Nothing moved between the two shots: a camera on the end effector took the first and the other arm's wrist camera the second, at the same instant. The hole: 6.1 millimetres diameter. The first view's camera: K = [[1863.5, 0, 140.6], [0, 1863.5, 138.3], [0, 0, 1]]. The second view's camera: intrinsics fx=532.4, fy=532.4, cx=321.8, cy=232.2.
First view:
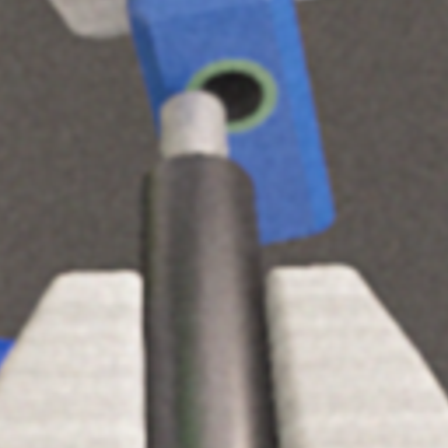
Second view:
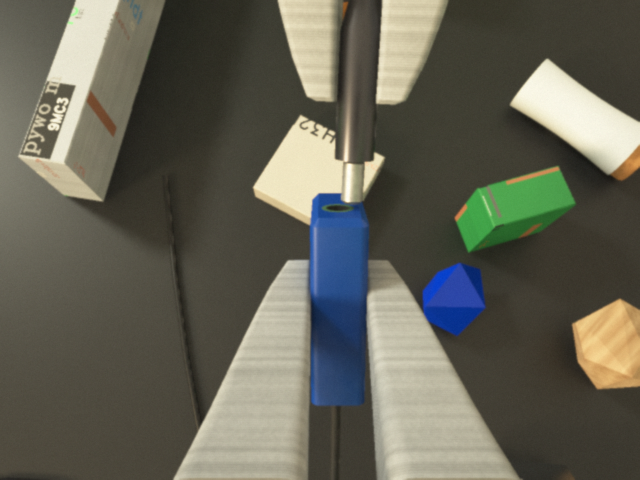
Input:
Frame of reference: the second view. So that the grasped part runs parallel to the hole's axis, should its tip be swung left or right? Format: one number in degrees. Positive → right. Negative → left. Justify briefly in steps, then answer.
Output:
Tip at [351, 203]
30 mm back along its center line: [358, 79]
If it were straight, that would be at [353, 79]
The difference has a component of 5.0 px right
At about 4.24 px/mm, that's 5.0 / 4.24 = 1.2 mm
Its rear end leans asin(1.2 / 30) = 2° that way, so its tip points left
So: 2
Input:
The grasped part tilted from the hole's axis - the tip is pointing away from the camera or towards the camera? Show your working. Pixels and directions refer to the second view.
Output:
If it were straight, the grasped part would be seen about 76° from end-on
It's seen about 78° from end-on
Its rear end leans 78 - 76 = 2° away from the camera, so its tip points towards the camera
So: towards
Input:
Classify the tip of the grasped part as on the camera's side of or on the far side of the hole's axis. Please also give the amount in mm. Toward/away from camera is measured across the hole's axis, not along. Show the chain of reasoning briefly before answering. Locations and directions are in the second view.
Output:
The second view: tip at [351, 203], hole at [337, 208]
The first view: tip at [192, 110], hole at [230, 96]
Let g be the gap along the axis, d the offset away from the second view's camera, and s the offset to the right in the second view
s ≈ 3.5 mm
In the second view it looks 1.3 mm out along the axis: 0.97 g + 0.24 d = 1.3
In the first view it looks 0.7 mm out along the axis: 0.61 g + 0.79 d + 0.02 s = 0.7
Solving: g = 1.4 mm, d = -0.3 mm
So: camera's side, 0.3 mm
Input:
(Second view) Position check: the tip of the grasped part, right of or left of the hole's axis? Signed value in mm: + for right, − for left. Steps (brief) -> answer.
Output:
Tip at [351, 203], hole at [337, 208]
Gap along the axis ≈ 1.4 mm
Pushed straight in, it lands at [351, 208]
Its miss has a component of 13.8 px right
Scale that way ≈ 3.96 px/mm
Offset = 13.8 / 3.96 = 3.5 mm
So: 3.5
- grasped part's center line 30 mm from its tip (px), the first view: [206, 367]
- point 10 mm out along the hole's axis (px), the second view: [338, 169]
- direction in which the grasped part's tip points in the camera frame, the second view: [-0.04, 0.96, 0.26]
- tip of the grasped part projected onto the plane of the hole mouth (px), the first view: [190, 100]
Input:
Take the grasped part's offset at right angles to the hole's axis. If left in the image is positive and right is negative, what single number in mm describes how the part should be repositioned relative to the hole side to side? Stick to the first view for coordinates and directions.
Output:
-3.5 mm
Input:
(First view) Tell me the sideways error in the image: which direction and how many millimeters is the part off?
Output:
Left, 3.5 mm
